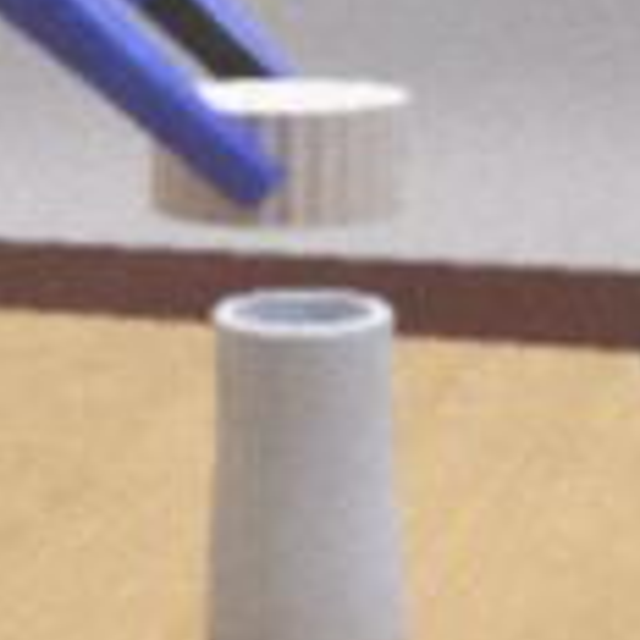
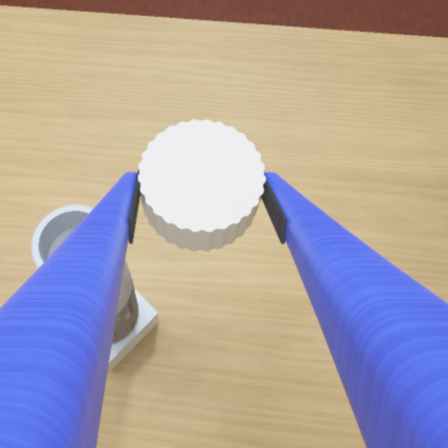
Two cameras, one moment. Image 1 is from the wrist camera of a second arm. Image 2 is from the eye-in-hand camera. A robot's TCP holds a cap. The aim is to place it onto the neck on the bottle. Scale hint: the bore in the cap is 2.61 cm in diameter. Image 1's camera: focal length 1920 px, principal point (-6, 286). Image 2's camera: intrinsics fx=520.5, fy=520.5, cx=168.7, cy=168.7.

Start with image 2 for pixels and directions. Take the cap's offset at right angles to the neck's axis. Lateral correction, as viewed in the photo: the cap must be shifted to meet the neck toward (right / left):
Left
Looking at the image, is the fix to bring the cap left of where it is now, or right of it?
The fix is to bring it left.
